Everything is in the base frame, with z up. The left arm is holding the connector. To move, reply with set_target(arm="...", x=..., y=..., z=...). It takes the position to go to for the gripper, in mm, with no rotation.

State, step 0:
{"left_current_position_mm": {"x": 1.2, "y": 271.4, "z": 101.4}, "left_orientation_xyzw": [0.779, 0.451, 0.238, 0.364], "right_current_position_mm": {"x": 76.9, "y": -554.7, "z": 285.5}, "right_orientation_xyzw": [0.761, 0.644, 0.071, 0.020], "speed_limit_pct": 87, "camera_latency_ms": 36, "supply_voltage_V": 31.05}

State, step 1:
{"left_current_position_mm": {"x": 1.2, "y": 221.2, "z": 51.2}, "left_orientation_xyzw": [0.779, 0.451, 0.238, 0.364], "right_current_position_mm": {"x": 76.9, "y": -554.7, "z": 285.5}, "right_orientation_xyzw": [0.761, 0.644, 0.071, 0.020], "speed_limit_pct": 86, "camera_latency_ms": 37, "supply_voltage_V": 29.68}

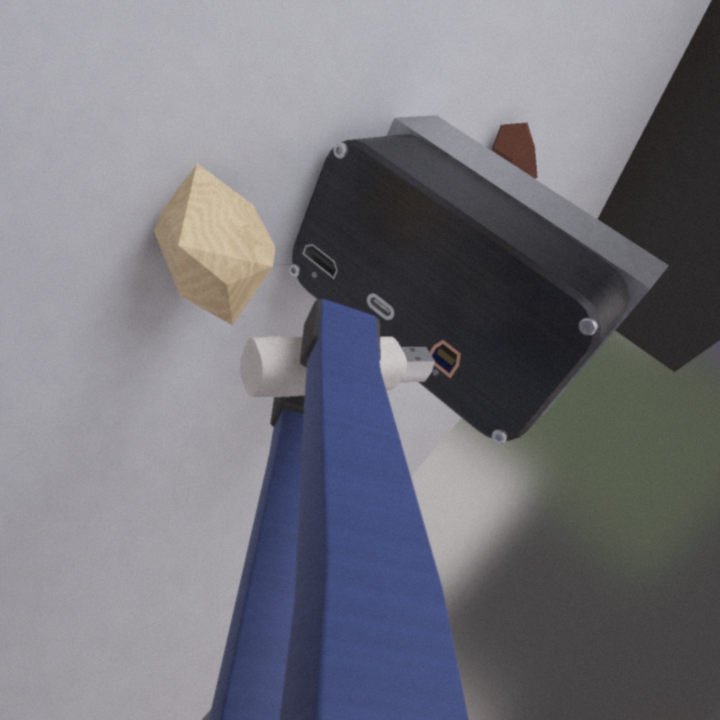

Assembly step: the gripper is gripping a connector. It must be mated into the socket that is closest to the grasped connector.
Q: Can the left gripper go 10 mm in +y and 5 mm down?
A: set_target(arm="left", x=1.2, y=231.2, z=46.2)
